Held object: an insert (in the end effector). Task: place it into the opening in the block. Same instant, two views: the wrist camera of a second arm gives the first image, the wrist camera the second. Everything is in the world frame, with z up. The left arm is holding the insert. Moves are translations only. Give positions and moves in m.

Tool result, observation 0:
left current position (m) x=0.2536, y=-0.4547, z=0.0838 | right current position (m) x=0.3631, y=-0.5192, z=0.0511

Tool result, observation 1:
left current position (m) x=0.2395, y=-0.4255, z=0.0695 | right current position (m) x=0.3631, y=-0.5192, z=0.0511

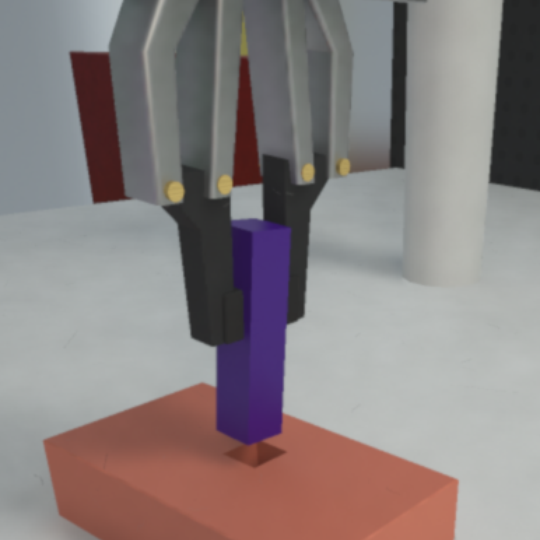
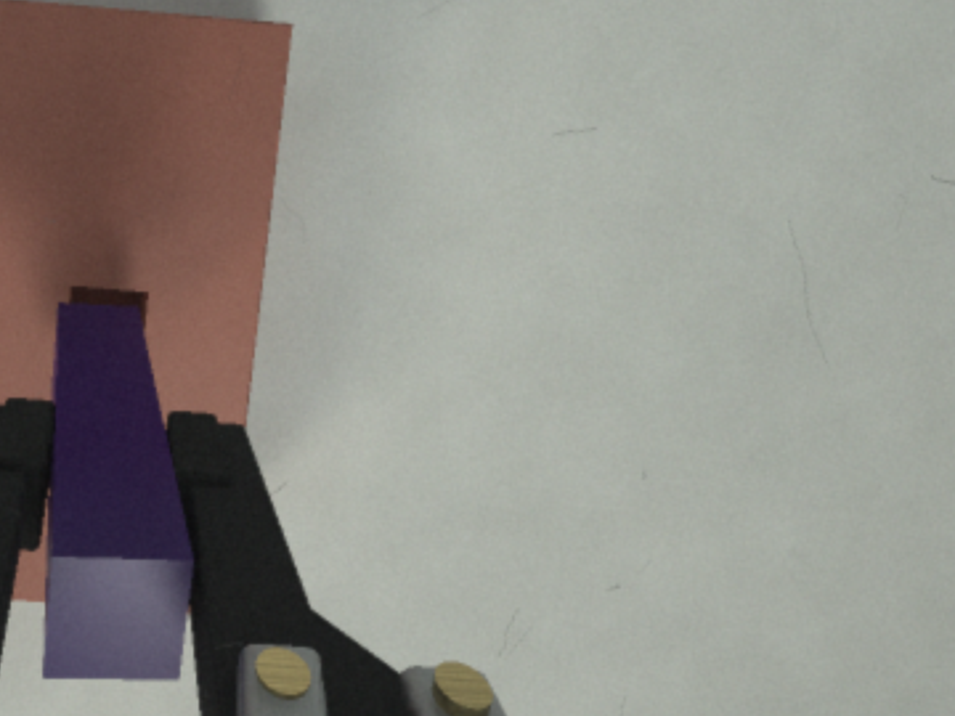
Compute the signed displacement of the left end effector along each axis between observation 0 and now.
x=-0.0141, y=0.0292, z=-0.0143
